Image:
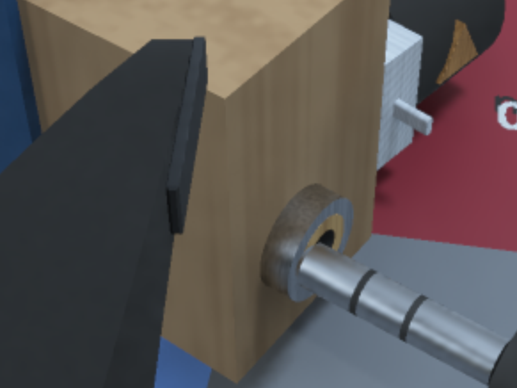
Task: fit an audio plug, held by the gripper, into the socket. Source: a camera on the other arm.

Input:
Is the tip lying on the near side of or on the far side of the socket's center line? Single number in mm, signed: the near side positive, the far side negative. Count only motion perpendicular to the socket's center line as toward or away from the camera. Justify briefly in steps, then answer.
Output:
Tip at (305, 261), socket at (321, 250)
Gap along the axis ≈ 2.1 mm
Pushed straight in, it lands at (292, 254)
Its miss has a component of 23.6 px to the near side
Scale that way ≈ 2.73 px/mm
Offset = 23.6 / 2.73 = 8.6 mm
Final answer: +8.6
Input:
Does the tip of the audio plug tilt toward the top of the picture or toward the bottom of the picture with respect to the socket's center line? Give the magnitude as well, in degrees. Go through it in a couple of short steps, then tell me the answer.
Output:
Tip at (305, 261)
30 mm back along its center line: (507, 367)
If it were straight, that would be at (504, 371)
The difference has a component of 5.4 px toward the top of the picture
At about 8.21 px/mm, that's 5.4 / 8.21 = 0.7 mm
Its back end leans asin(0.7 / 30) = 1° that way, so its tip points toward the bottom of the picture
Final answer: 1° down
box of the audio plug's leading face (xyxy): [295, 246, 314, 276]
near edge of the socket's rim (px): (313, 245)
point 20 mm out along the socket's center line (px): (443, 316)
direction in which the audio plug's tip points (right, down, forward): [-0.83, -0.38, 0.41]
